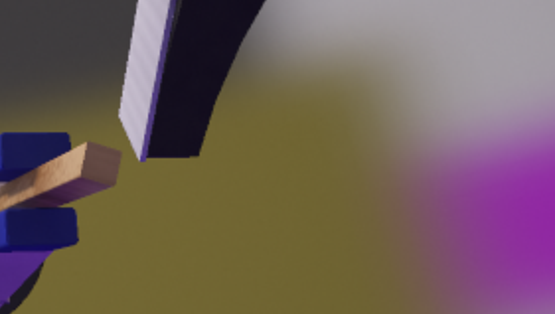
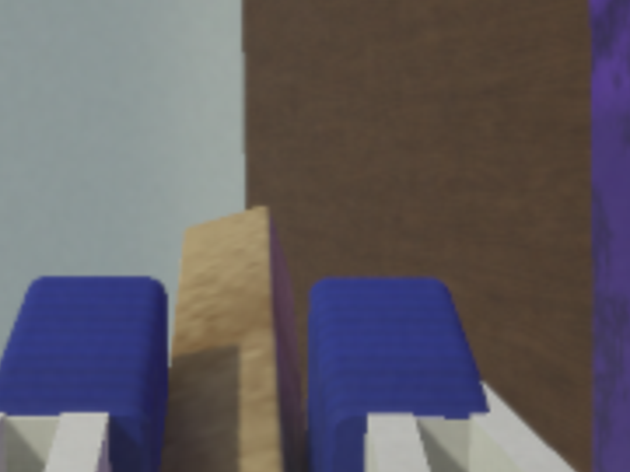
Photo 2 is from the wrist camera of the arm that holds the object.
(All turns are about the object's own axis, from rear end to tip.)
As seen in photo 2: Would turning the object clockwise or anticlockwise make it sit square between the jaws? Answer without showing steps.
clockwise
